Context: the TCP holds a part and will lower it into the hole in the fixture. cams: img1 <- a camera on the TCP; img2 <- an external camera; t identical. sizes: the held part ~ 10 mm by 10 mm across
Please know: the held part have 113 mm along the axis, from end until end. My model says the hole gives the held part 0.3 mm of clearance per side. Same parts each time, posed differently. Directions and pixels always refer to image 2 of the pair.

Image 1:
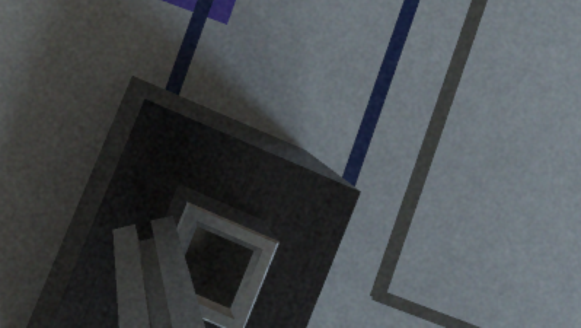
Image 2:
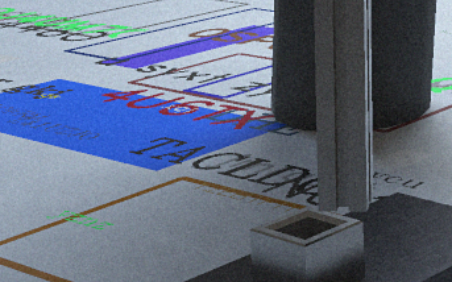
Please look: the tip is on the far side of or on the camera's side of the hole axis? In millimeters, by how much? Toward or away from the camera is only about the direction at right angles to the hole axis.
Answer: camera's side, 9 mm
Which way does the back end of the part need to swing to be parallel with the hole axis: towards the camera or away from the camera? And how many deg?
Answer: towards, 2°
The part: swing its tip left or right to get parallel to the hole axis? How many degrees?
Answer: right, 2°
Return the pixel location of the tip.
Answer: (346, 203)

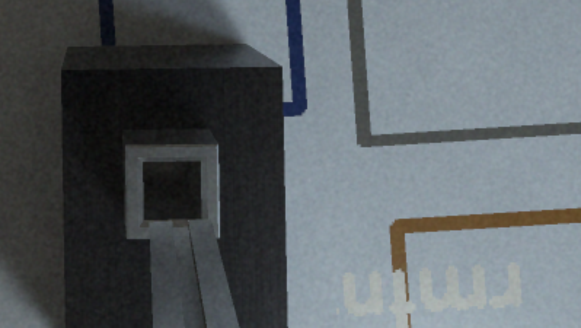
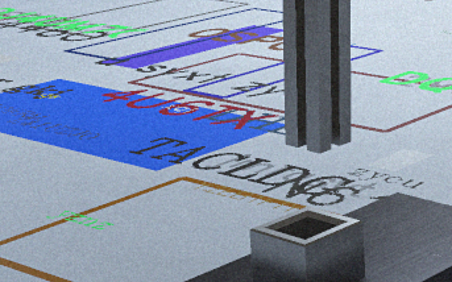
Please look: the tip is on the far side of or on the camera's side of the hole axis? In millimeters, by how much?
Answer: far side, 3 mm
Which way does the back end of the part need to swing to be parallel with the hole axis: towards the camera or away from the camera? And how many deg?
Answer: away, 2°
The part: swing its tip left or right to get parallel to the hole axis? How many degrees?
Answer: right, 2°
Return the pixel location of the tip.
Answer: (318, 143)

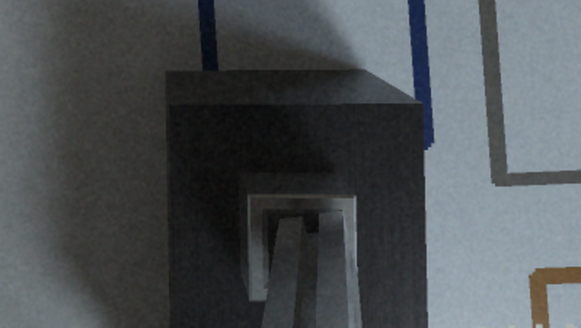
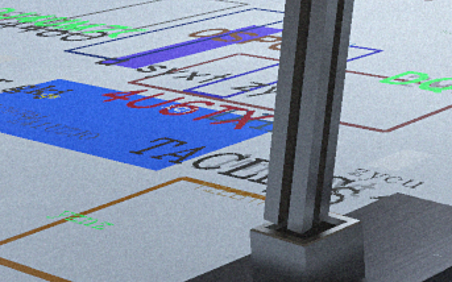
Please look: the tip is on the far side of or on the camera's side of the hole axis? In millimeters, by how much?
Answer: far side, 1 mm
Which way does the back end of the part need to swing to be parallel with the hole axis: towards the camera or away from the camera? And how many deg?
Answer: away, 8°
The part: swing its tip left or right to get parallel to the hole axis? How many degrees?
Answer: right, 8°
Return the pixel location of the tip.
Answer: (296, 218)
